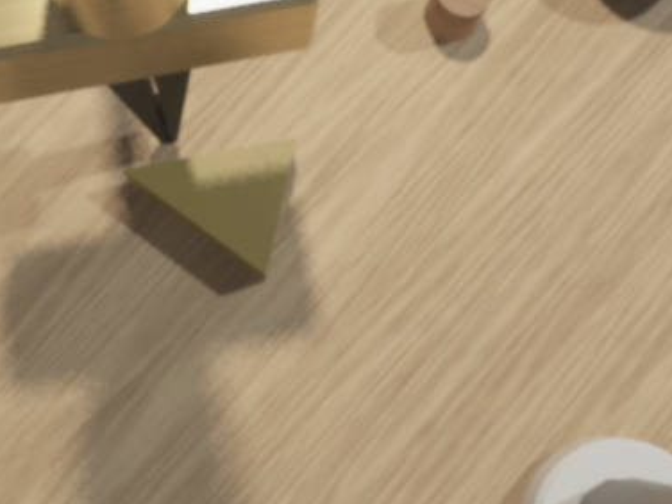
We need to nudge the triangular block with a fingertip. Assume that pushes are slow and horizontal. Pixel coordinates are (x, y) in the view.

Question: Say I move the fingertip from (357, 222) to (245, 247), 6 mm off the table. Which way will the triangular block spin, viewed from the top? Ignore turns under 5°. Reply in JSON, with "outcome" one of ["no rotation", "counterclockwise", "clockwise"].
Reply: {"outcome": "clockwise"}
